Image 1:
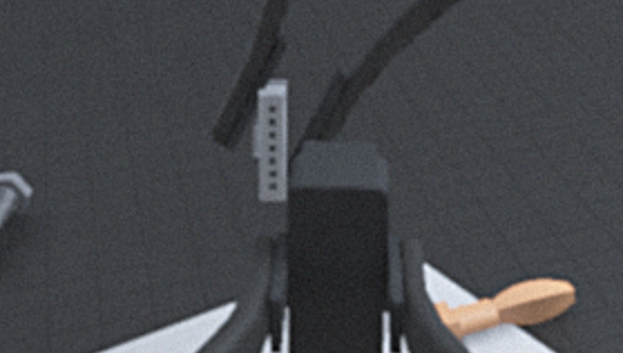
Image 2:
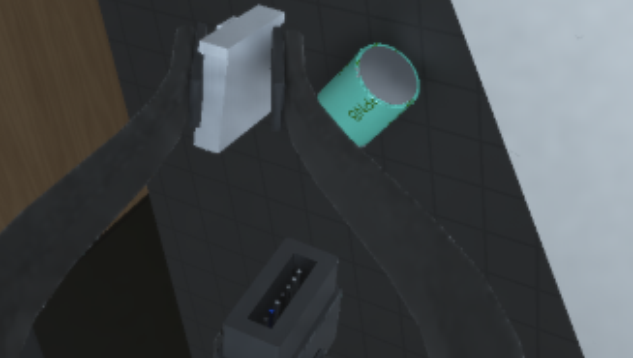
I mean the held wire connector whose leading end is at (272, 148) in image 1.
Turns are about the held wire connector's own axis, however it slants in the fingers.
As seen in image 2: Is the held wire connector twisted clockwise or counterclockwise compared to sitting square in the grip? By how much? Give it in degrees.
Clockwise, 27°
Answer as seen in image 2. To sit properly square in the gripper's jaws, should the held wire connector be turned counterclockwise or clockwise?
Counterclockwise
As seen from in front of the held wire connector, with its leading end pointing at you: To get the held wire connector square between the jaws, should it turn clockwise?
Yes
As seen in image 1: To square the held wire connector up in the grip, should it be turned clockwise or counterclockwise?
Clockwise
